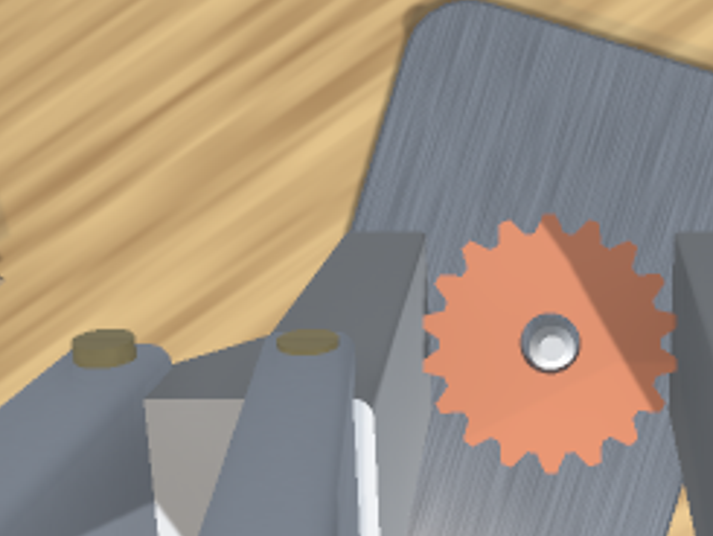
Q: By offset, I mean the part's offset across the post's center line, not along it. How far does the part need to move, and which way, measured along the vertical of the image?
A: 2.0 mm toward the bottom
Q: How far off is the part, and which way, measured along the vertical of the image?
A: 2.0 mm toward the top
